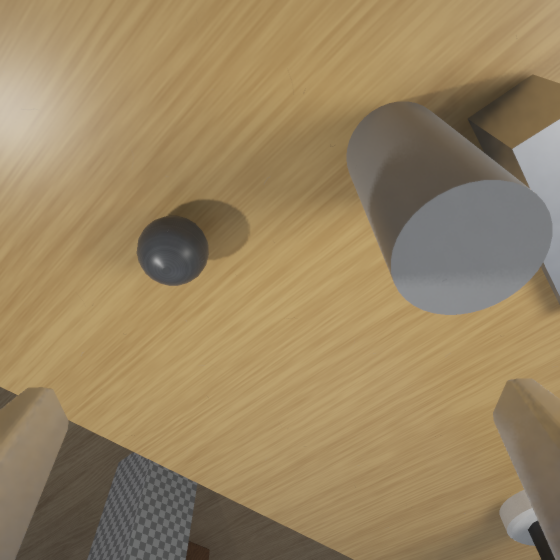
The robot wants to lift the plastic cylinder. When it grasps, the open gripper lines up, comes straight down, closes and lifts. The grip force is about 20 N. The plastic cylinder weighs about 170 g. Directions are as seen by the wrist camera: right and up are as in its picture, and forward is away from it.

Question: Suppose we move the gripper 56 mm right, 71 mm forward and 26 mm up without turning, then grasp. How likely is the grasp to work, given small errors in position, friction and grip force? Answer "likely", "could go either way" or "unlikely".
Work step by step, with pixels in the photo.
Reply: Open fingertips: (287, 291) and (543, 287)
Their height above the table: 74 mm
Way in: clear.
The fingers overlap it by 26 mm from their tips.
They only catch its edge, so the first finger pushes it aside.
Answer: unlikely

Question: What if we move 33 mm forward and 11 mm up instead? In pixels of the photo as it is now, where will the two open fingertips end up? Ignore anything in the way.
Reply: (114, 339) and (446, 334)

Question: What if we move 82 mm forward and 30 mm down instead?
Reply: (159, 416) and (401, 412)
